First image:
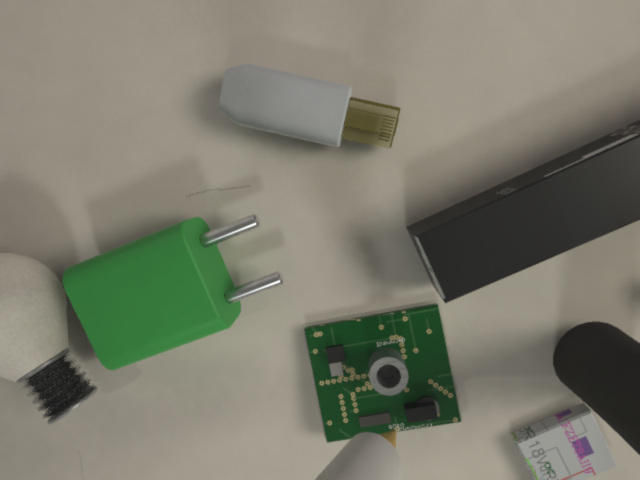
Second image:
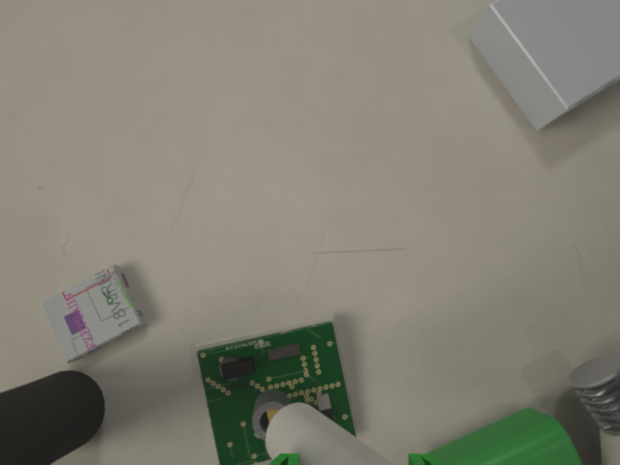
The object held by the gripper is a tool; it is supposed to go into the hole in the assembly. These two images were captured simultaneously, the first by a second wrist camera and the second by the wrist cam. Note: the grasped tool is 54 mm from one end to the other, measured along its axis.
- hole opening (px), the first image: (388, 376)
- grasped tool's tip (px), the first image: (395, 431)
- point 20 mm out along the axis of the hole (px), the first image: (393, 401)
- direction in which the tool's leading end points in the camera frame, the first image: [0.45, -0.05, 0.89]
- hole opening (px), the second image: (272, 421)
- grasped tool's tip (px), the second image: (268, 410)
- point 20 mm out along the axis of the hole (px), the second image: (271, 454)
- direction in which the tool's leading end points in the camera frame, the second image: [-0.44, 0.05, 0.90]
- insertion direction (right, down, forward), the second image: [-0.08, 0.03, 1.00]
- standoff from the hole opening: 16 mm
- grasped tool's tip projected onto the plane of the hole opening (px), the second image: (269, 389)
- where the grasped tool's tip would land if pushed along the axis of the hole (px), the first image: (391, 407)
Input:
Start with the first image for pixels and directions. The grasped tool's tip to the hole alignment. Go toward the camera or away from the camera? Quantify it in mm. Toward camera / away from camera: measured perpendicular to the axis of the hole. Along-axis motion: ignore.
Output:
toward, 9 mm
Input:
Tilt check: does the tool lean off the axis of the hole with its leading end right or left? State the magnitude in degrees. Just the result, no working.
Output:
right, 21.6 deg
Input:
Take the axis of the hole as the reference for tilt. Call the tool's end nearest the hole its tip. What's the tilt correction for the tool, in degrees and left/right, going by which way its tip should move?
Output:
21.6° left
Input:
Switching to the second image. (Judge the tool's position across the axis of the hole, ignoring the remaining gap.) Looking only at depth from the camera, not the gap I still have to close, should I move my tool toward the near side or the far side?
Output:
Toward the far side.
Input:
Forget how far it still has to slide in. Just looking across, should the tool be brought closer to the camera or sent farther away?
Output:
farther away
